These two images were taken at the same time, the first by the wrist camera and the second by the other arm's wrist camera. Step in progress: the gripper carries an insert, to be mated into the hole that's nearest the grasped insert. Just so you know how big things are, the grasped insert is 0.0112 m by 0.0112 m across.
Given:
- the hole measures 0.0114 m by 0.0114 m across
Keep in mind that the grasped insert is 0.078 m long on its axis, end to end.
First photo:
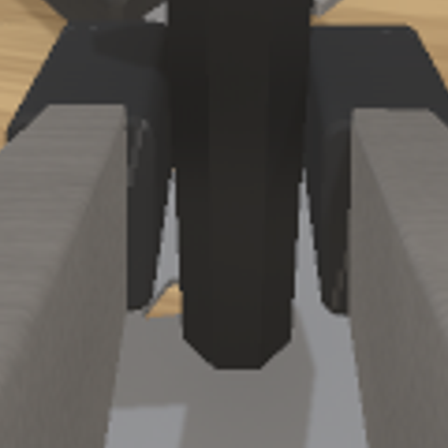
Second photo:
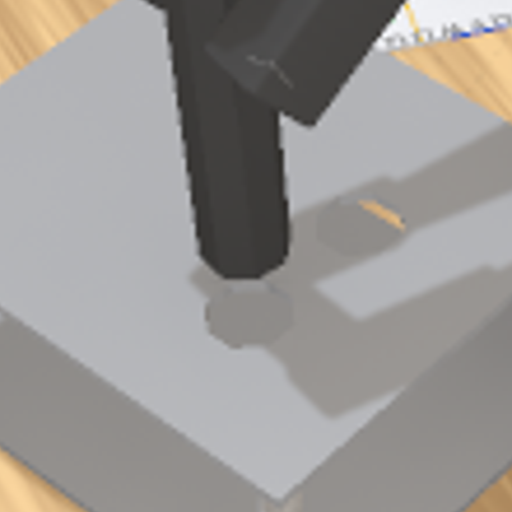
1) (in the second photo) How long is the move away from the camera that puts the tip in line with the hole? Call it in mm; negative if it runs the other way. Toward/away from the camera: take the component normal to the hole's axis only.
-5.2
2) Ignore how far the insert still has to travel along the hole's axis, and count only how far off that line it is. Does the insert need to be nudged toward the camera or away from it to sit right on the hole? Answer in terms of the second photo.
Toward it
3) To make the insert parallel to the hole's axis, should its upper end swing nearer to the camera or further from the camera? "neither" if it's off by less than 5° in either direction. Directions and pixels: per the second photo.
neither
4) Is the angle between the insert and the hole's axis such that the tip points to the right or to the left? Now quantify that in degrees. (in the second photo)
0°
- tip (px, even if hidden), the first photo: [236, 321]
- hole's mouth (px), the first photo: [198, 322]
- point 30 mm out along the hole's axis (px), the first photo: [192, 169]
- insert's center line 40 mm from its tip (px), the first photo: [238, 92]
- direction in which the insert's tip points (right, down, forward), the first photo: [0.04, 0.70, 0.71]
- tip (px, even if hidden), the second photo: [245, 250]
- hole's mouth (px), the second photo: [249, 314]
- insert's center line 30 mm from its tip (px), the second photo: [224, 74]
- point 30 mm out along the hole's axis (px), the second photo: [229, 144]
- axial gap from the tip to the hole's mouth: 6.4 mm
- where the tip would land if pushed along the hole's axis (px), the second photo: [249, 284]
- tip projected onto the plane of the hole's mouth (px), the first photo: [236, 349]
